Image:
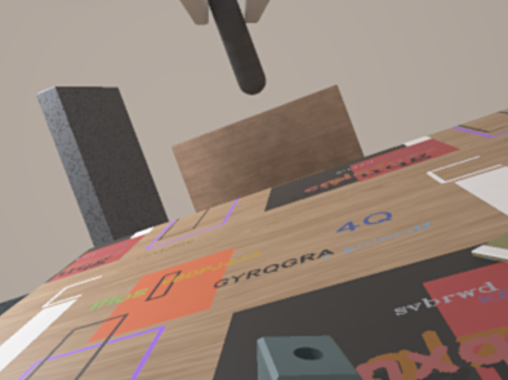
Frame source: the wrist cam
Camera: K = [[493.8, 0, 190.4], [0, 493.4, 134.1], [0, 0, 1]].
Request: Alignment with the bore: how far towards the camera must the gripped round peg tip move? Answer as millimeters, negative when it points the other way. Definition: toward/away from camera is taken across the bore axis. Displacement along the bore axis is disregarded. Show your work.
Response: Tip at (256, 94), bore at (308, 353)
Gap along the axis ≈ 87.0 mm
Pushed straight in, it lands at (259, 354)
Its miss has a component of 4.7 px towards the camera
Scale that way ≈ 1.31 px/mm
Offset = 4.7 / 1.31 = 3.6 mm
Answer: -3.6
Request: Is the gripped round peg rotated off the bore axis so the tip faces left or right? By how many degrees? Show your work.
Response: Tip at (256, 94)
30 mm back along its center line: (225, 10)
If it were straight, that would be at (255, 4)
The difference has a component of 29.9 px left
At about 3.0 px/mm, that's 29.9 / 3.0 = 10.0 mm
Its tail end leans asin(10.0 / 30) = 19° that way, so its tip points right
Answer: Right, 19°
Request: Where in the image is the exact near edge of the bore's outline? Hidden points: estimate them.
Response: (309, 360)
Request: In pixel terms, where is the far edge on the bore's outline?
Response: (307, 347)
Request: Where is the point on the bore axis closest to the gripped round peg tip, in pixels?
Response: (305, 93)
